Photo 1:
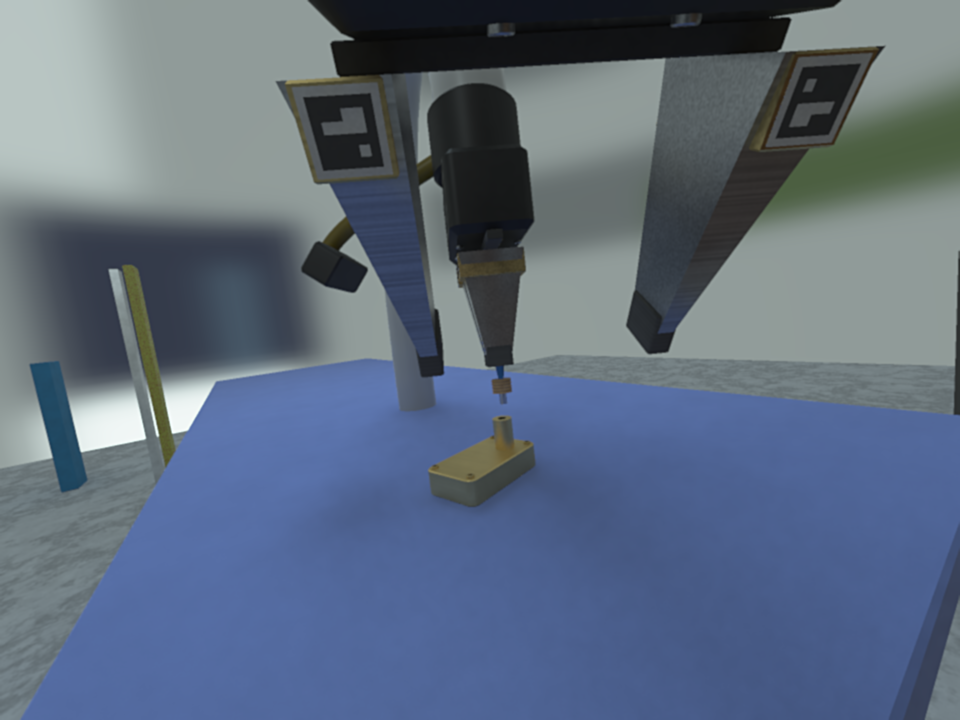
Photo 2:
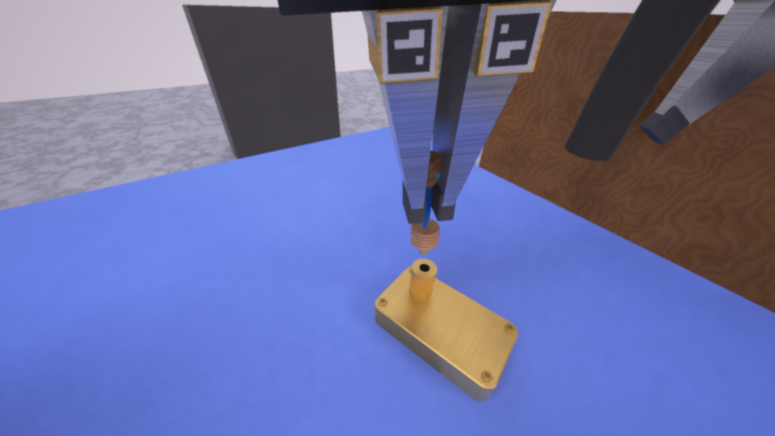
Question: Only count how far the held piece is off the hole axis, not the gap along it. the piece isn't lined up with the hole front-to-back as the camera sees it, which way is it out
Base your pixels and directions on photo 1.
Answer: back, away from the camera
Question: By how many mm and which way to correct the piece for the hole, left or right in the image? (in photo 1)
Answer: 2.6 mm left
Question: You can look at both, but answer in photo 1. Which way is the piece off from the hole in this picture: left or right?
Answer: right
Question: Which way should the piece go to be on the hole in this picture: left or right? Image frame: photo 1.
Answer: left
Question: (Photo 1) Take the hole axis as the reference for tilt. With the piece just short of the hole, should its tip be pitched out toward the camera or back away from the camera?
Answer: Back away from the camera
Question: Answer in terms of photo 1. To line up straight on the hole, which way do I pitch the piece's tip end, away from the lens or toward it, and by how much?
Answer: Away from the lens, 3.9°
